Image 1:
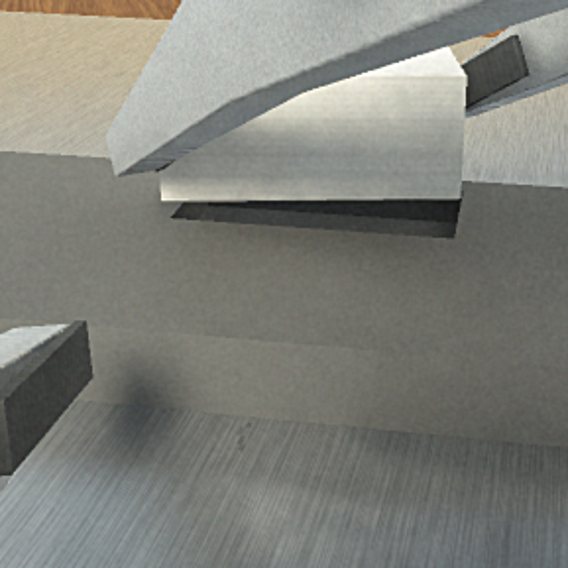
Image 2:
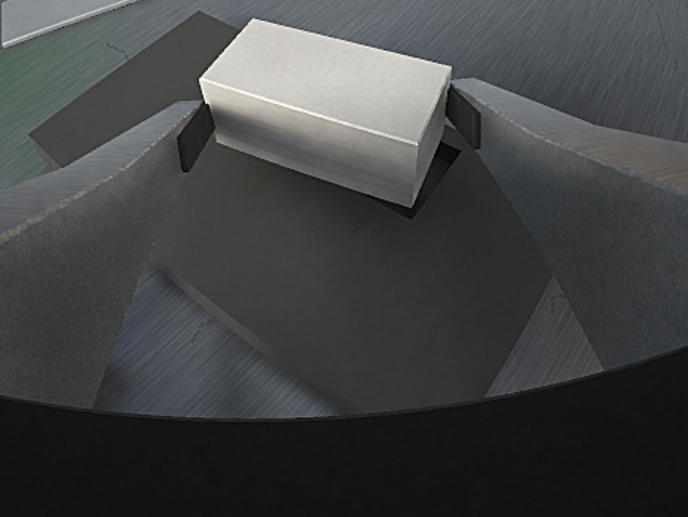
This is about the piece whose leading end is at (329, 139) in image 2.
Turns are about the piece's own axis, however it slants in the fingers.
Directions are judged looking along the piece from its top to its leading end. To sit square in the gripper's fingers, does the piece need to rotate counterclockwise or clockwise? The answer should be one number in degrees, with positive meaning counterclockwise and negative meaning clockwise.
+28

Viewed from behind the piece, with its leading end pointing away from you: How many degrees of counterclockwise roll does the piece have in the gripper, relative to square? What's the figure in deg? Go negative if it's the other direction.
-28

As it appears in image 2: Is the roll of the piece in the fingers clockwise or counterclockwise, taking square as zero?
clockwise
